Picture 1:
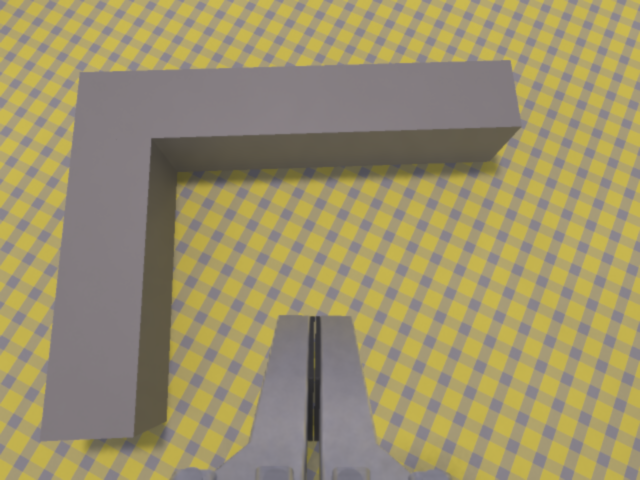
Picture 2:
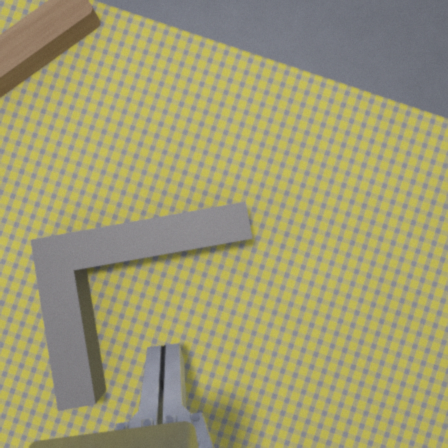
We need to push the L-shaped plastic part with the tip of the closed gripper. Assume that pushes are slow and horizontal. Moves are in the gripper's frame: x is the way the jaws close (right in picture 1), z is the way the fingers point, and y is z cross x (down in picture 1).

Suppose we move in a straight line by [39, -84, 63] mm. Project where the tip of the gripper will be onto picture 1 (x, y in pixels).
[424, 52]

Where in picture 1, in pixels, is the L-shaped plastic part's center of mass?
[236, 178]

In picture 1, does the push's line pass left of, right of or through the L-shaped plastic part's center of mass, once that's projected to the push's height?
Right of it

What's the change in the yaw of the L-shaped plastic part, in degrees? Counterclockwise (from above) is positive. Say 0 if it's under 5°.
21

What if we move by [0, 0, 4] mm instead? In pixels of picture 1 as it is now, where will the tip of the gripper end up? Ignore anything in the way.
[314, 336]

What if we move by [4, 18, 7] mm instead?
[325, 375]
